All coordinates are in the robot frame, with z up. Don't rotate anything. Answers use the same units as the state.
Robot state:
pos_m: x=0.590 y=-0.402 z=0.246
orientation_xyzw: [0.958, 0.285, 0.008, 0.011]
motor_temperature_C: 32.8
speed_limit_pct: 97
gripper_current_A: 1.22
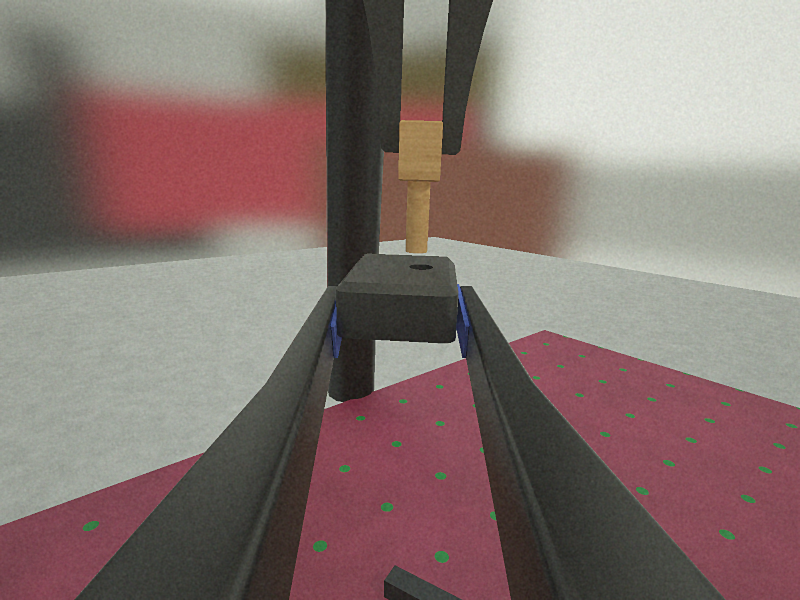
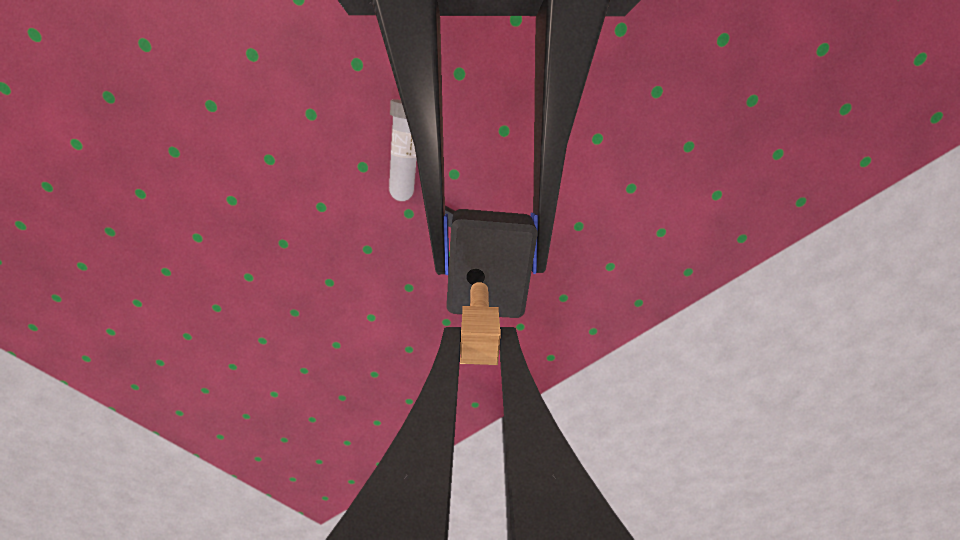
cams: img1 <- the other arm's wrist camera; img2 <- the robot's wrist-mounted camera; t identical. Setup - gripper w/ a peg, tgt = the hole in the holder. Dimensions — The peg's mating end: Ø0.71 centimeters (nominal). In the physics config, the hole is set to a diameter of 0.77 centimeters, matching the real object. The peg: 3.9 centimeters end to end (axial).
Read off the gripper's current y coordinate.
-0.402
